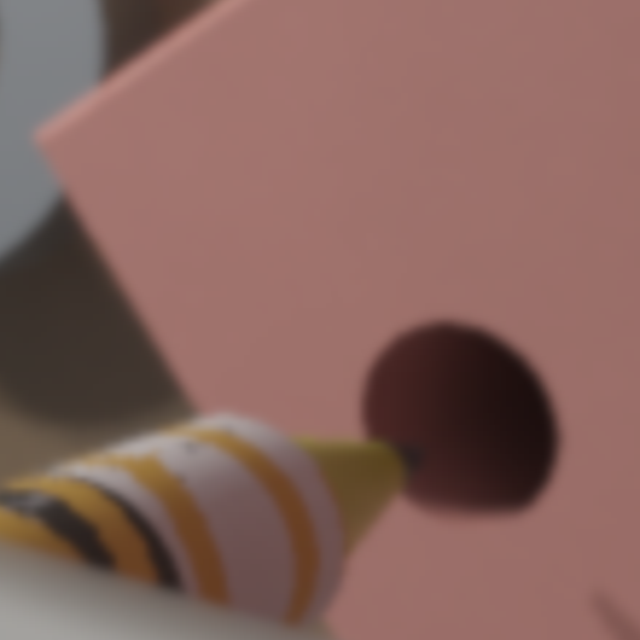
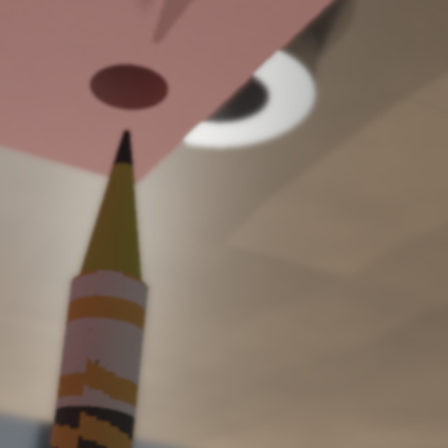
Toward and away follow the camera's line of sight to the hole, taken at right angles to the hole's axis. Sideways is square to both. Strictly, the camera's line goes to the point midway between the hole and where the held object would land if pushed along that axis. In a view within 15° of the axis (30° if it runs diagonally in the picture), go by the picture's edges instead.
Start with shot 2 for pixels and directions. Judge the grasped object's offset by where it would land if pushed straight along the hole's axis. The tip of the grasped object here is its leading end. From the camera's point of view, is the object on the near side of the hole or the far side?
The near side.
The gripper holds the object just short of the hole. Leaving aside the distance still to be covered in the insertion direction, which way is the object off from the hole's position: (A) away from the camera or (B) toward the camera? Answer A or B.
B
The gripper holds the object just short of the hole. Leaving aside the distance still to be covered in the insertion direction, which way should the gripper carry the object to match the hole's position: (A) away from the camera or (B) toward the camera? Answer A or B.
A
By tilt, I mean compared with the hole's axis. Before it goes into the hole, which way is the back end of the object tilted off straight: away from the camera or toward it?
The back end is tilted 2° toward the camera.
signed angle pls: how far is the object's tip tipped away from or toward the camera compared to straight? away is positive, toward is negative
+2°
